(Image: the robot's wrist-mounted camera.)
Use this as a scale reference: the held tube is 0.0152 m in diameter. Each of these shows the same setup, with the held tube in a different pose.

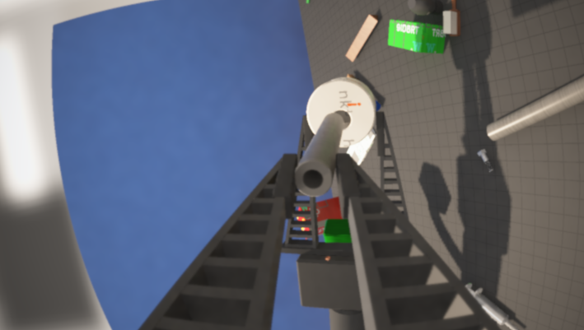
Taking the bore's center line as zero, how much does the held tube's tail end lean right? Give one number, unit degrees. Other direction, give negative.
5
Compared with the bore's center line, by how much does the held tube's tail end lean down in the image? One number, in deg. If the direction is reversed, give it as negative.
0
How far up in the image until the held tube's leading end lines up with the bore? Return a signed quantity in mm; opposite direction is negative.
-3
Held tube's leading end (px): [333, 123]
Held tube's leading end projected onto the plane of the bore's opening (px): [338, 116]

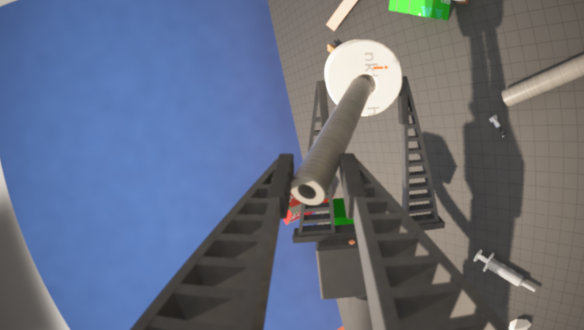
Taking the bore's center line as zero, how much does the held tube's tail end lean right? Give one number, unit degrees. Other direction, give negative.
-19
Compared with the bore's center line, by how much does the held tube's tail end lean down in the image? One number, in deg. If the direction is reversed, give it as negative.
15
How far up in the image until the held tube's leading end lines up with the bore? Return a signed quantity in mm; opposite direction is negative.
0
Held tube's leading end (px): [360, 87]
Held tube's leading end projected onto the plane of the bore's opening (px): [358, 85]

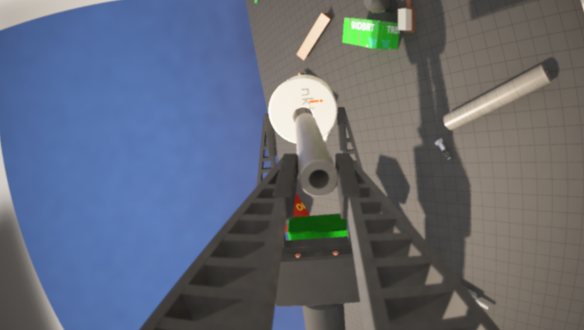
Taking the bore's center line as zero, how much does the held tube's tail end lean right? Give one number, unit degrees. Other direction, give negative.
6
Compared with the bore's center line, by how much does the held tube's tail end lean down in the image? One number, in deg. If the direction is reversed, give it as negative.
-1
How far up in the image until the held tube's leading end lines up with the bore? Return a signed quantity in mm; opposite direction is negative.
-1
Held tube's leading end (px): [305, 123]
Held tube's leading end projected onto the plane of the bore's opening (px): [307, 115]

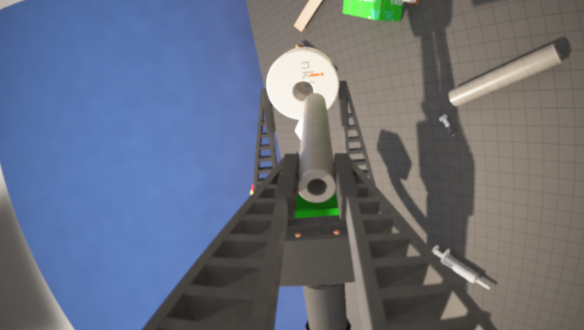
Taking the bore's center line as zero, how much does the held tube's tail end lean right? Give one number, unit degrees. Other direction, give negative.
1
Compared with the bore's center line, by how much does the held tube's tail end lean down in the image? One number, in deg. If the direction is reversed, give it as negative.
4
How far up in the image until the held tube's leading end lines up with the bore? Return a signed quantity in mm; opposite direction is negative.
4
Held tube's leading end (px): [315, 103]
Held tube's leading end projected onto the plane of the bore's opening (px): [315, 96]

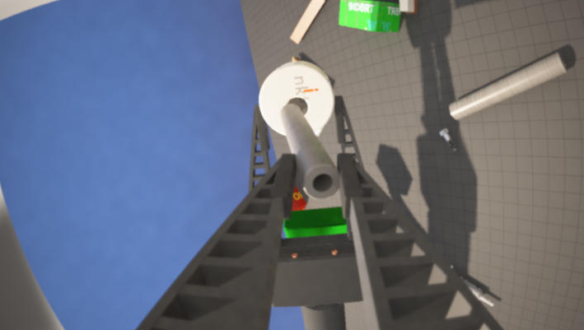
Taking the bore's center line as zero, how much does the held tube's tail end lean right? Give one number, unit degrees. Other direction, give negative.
11
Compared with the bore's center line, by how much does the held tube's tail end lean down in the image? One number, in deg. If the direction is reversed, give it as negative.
1
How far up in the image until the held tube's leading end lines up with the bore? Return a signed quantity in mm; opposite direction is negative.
2
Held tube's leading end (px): [290, 114]
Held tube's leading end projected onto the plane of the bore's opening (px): [291, 110]

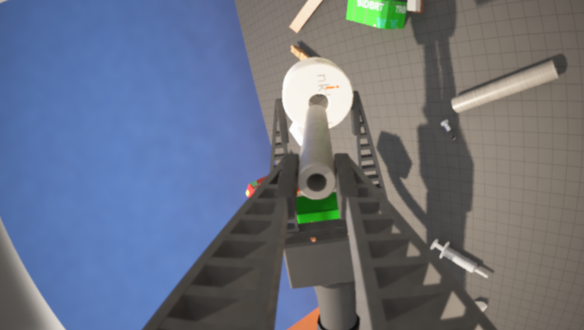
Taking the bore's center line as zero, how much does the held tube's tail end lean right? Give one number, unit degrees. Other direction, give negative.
-4
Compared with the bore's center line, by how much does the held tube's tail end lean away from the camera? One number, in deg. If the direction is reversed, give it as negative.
-6
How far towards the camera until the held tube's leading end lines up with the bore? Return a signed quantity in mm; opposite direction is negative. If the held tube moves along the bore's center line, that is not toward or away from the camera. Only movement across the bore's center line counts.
0
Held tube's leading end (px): [316, 115]
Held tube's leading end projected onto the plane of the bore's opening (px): [313, 105]

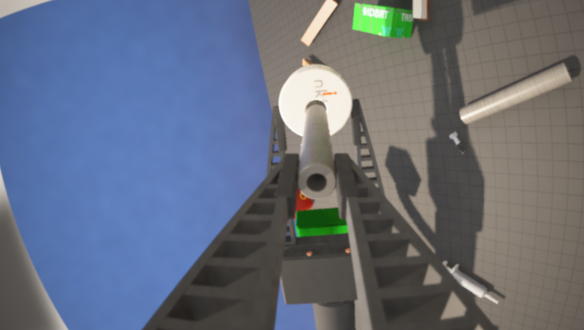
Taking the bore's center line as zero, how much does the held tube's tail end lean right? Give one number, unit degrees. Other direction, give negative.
0
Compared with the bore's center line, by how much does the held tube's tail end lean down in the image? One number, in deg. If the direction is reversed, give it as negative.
0
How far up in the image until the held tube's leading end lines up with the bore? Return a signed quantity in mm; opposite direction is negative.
0
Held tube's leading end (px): [316, 115]
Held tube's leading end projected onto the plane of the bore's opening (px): [316, 110]

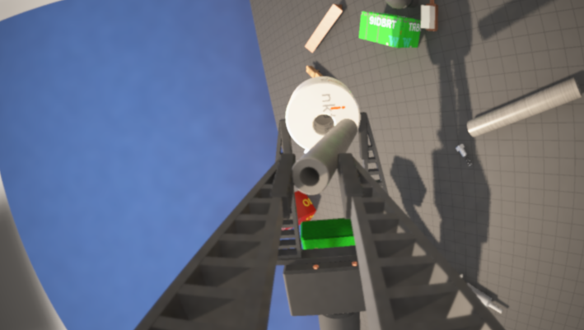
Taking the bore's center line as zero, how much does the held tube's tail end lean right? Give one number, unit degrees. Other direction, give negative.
-12
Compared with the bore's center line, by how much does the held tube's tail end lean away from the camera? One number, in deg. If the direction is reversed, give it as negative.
-9
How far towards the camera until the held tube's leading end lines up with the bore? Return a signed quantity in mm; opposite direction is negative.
4
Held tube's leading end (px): [347, 128]
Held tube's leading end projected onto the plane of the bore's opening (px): [345, 124]
